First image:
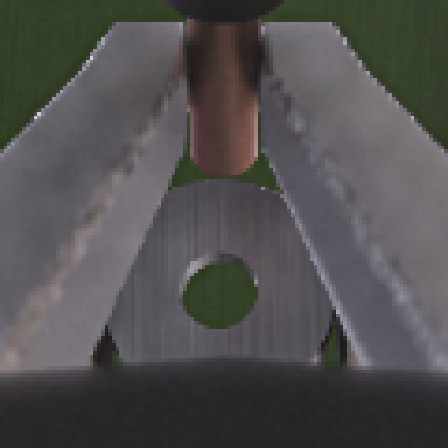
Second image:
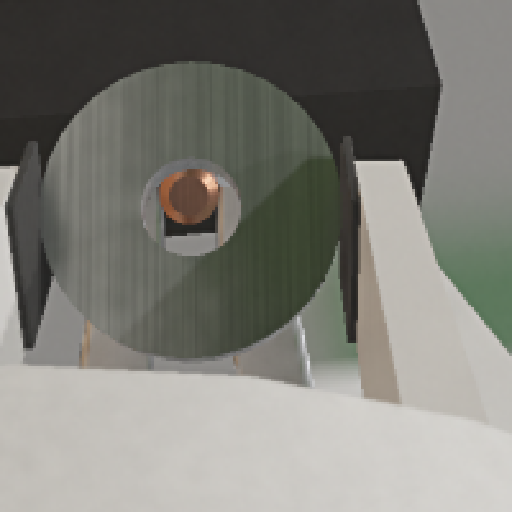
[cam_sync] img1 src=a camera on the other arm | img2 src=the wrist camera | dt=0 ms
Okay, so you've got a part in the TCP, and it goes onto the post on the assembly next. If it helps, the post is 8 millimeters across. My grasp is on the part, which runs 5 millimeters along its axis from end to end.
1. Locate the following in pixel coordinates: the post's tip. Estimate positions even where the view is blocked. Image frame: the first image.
(223, 157)
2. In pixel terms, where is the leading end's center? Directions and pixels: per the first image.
(218, 290)
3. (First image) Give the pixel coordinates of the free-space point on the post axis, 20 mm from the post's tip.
(223, 253)
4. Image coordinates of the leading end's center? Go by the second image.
(193, 215)
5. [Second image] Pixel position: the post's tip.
(188, 196)
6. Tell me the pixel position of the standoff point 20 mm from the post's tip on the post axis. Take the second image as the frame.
(188, 214)
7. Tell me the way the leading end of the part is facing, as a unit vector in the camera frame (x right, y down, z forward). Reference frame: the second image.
[-0.01, 0.21, 0.98]
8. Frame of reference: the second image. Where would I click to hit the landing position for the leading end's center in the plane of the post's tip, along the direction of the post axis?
(194, 187)
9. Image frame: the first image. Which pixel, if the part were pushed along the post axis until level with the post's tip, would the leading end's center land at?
(218, 150)
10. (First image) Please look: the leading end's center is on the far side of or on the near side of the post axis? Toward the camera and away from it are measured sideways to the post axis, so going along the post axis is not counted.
Far side
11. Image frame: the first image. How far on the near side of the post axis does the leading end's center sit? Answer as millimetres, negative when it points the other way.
-1.1
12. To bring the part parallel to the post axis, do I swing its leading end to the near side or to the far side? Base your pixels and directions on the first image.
Far side
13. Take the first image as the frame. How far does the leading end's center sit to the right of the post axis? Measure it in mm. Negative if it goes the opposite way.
-0.7
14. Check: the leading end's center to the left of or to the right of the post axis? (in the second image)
Right
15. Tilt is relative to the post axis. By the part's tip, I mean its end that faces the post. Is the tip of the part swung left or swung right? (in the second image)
It's swung right.
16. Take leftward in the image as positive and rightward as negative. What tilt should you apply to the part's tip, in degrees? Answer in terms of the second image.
3°
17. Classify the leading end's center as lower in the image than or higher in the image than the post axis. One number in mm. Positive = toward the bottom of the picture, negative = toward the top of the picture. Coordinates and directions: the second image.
-1.1
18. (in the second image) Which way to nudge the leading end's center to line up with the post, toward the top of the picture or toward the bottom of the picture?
Down
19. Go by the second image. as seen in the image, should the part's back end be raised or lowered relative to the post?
it should be lowered.
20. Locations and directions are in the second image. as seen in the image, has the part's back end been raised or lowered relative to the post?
it's been raised.
